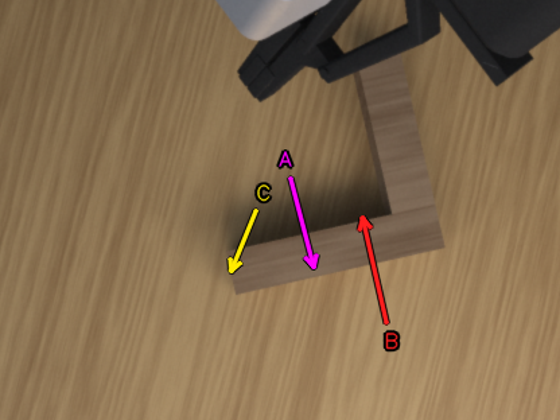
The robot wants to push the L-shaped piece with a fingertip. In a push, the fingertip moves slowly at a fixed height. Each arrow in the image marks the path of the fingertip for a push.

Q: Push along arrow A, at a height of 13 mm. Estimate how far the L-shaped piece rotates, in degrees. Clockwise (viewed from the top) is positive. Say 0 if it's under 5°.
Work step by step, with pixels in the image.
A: The push goes from (290, 178) to (313, 267).
In the image, it goes mostly down.
The center of mass is at (358, 201).
The push's line passes left of the center of mass.
Pushing down, left of the center of mass, turns it counterclockwise.
Answer: -18
